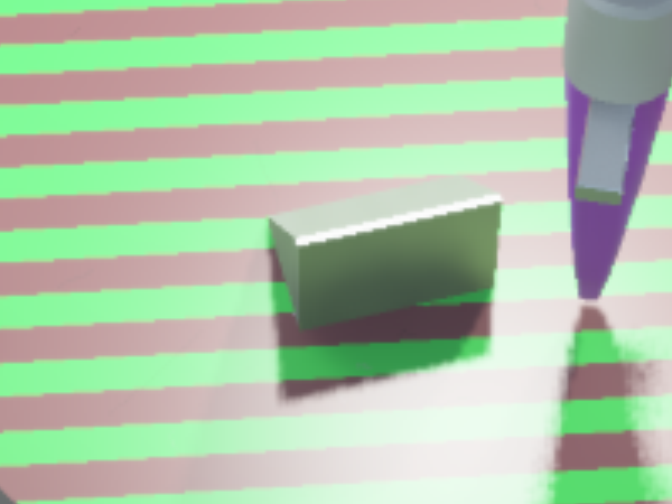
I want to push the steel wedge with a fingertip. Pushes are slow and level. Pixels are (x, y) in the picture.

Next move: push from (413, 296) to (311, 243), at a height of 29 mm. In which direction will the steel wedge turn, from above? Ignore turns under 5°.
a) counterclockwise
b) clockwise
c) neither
b
